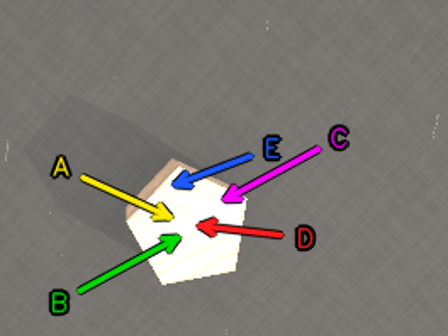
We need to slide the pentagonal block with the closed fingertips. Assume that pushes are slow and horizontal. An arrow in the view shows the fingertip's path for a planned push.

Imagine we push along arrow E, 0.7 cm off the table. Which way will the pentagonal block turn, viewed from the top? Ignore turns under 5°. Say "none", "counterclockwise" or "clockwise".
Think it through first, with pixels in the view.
The push goes from [250, 156] to [175, 184].
In the view, it goes mostly left.
The center of mass is at [186, 221]. Projected to the push's height, it's at [183, 216].
The push's line passes above the center of mass.
Pushing left, above the center of mass, turns it counterclockwise.
Answer: counterclockwise
